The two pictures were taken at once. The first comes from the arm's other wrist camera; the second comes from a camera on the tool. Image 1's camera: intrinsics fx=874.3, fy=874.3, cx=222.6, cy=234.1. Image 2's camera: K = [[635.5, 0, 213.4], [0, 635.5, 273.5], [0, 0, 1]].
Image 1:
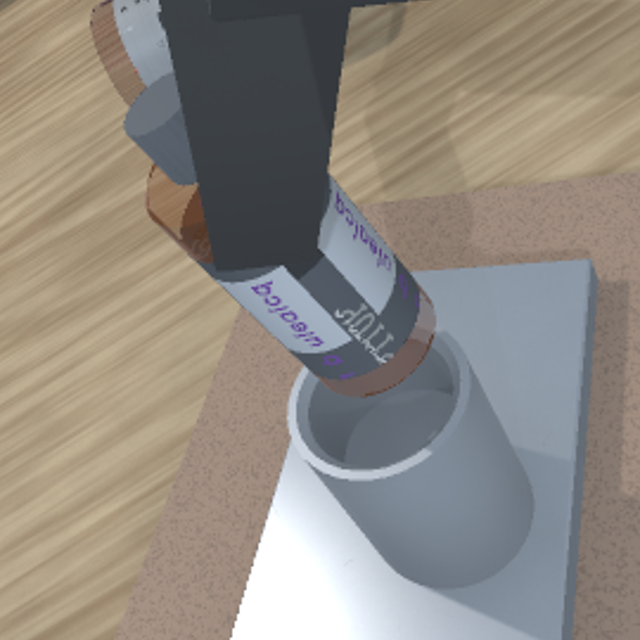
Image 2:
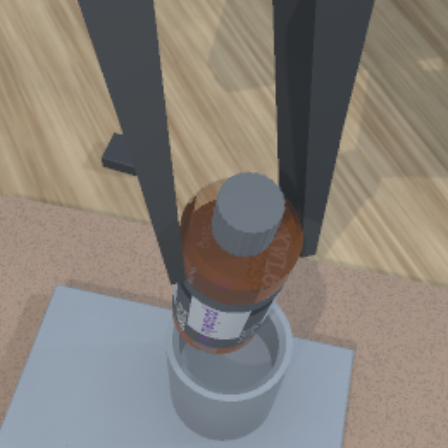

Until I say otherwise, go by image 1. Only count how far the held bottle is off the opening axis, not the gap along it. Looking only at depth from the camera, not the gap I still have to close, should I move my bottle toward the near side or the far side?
Toward the near side.

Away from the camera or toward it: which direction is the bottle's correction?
Toward the camera.

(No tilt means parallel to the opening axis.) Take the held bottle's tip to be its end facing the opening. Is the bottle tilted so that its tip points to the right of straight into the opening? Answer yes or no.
yes

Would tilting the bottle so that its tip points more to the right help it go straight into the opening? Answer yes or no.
no

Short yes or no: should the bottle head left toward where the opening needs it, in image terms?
Yes

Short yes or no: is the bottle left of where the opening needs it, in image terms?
No

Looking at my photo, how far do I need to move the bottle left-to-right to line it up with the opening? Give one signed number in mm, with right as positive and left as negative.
-5.9 mm
